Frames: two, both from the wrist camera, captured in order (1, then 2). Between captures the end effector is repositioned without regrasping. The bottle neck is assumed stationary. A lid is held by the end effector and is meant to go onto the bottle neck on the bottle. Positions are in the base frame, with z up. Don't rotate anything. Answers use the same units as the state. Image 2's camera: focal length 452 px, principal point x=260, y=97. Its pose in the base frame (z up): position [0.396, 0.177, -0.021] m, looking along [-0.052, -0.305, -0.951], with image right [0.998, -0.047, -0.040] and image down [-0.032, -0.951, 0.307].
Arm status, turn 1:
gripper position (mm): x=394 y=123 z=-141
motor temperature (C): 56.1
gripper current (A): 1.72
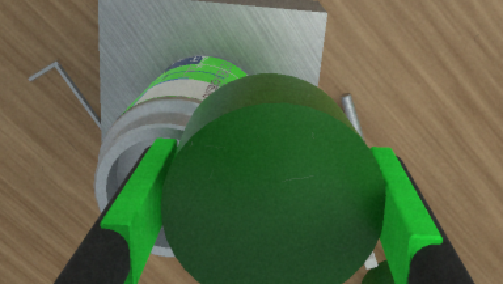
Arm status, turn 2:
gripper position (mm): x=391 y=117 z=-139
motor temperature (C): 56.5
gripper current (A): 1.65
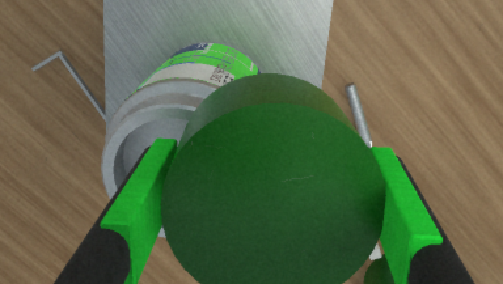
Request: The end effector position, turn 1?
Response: x=394 y=123 z=-141
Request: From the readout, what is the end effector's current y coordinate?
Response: 117
